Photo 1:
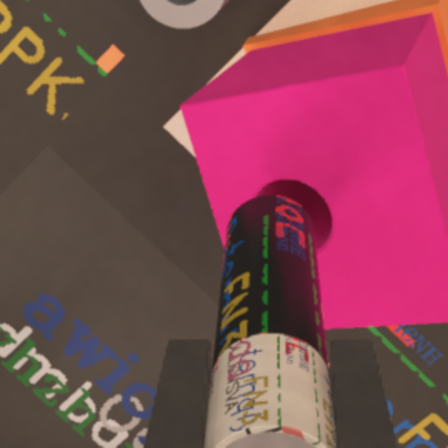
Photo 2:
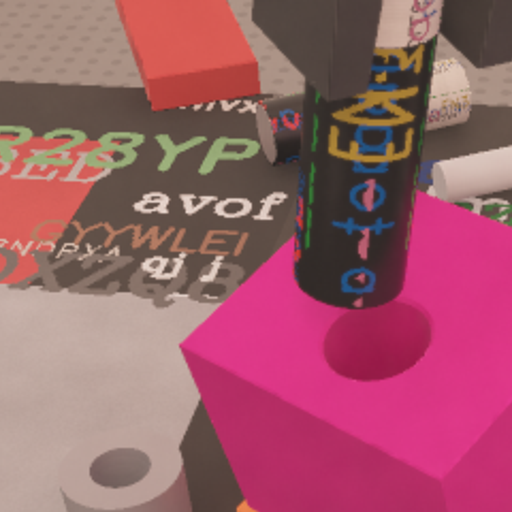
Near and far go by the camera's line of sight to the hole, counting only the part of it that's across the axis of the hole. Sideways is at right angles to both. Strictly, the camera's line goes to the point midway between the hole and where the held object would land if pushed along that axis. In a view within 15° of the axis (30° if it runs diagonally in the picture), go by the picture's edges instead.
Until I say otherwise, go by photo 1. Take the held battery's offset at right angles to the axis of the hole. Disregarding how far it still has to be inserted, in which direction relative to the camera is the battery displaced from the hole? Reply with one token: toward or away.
toward
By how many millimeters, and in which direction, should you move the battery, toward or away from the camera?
2 mm away from the camera
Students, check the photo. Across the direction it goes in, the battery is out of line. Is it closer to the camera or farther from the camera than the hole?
Closer
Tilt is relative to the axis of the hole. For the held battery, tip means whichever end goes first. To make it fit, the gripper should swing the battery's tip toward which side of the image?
Right
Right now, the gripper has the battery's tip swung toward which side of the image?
Left
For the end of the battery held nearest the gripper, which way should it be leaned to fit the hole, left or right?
left
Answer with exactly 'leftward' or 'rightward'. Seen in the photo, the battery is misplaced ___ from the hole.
leftward
